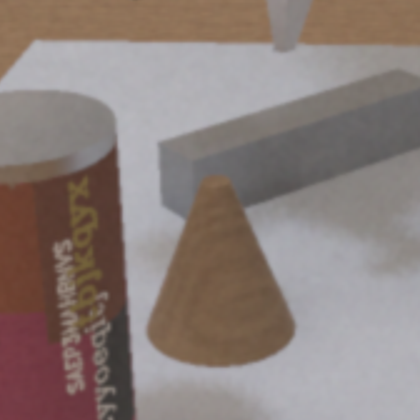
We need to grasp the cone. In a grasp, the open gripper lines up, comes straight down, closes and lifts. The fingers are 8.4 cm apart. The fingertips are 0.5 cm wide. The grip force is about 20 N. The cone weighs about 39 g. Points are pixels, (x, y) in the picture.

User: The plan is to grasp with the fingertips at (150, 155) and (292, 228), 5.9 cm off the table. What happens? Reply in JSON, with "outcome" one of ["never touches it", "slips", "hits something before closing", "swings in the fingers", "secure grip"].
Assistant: {"outcome": "secure grip"}
